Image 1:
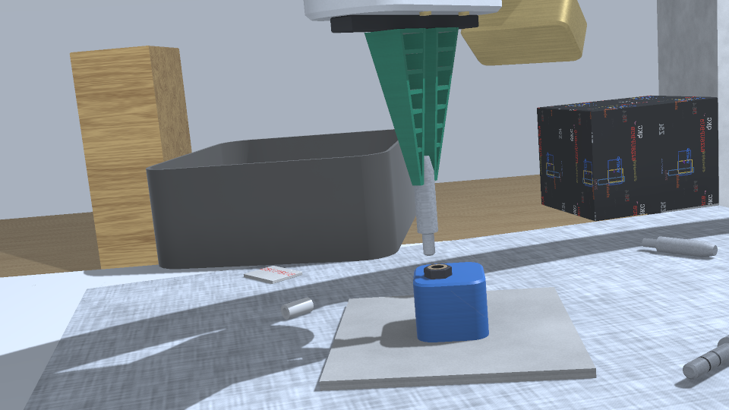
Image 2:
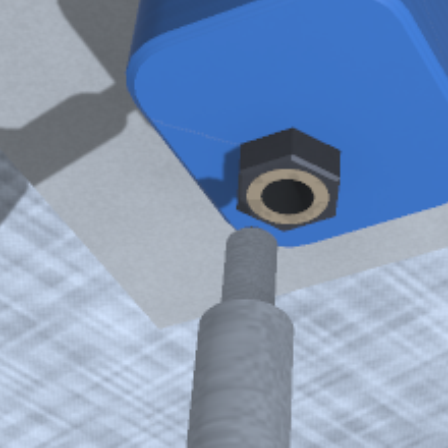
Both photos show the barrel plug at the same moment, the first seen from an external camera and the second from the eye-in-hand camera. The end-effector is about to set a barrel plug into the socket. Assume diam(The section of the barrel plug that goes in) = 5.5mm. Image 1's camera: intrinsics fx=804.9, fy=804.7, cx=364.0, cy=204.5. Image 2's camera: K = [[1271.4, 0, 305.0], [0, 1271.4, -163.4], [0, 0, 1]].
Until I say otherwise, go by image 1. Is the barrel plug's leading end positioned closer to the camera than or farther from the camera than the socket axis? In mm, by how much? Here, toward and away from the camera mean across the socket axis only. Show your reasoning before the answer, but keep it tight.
Image 1: tip at [429, 254], socket at [437, 266]
Image 2: tip at [252, 238], socket at [287, 196]
Let g be the gap along the axis, d the offset away from image 1's camera, and s the offset to the right in image 1
s ≈ -3.3 mm
In image 1 it looks 5.8 mm out along the axis: 0.97 g + 0.25 d = 5.8
In image 2 it looks 4.4 mm out along the axis: 0.77 g - 0.56 d - 0.31 s = 4.4
Solving: g = 5.6 mm, d = 1.6 mm
Final answer: Farther, 1.6 mm
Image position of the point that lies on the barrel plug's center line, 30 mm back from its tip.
[424, 190]
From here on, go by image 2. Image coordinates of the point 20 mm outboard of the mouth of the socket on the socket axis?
[281, 359]
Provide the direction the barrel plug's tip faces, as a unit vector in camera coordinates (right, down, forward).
[0.02, -0.56, 0.83]
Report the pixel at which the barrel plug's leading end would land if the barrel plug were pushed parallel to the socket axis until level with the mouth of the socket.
[255, 196]
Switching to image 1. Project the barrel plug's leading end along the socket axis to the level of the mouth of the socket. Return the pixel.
[430, 266]
